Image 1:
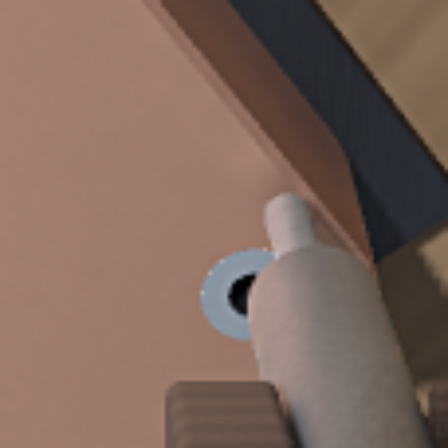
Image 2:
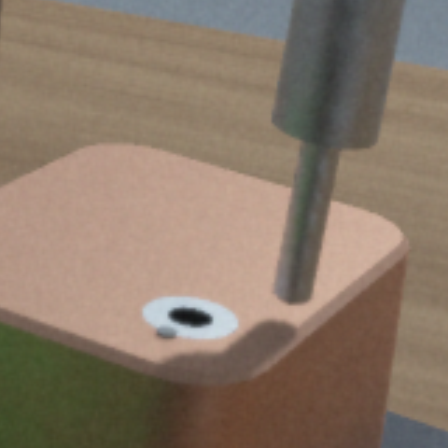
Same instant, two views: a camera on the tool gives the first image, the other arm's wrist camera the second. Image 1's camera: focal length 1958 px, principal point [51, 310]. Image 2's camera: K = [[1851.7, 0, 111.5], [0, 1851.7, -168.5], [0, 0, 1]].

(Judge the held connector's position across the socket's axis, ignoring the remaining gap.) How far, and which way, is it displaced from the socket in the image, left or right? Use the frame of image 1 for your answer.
4 mm right
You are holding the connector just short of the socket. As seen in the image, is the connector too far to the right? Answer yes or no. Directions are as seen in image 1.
Yes
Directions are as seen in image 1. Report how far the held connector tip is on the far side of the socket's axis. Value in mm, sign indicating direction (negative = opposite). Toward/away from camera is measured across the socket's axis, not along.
-9
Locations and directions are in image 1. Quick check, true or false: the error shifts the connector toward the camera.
True
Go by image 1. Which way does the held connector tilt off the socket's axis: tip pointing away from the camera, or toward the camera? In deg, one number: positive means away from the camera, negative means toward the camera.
2
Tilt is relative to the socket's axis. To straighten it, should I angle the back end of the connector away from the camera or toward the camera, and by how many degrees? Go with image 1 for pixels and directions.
Away from the camera, 2 degrees
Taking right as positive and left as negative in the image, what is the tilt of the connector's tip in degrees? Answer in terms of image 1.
-2°
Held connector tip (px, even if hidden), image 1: [286, 211]
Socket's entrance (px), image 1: [253, 295]
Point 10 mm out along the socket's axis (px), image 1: [261, 352]
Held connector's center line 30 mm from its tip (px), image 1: [334, 380]
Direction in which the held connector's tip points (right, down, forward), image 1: [-0.01, -0.46, 0.89]
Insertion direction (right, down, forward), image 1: [0.02, -0.50, 0.87]
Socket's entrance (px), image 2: [190, 317]
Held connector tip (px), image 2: [291, 299]
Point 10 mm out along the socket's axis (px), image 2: [202, 221]
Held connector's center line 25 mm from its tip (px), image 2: [337, 61]
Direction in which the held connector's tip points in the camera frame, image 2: [-0.16, 0.97, 0.18]
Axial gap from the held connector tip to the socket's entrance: 2 mm
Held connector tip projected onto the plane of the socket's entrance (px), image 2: [288, 321]
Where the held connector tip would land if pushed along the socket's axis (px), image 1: [284, 199]
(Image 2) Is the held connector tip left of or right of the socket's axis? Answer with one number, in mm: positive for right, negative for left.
10
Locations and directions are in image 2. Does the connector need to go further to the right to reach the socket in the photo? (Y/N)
N
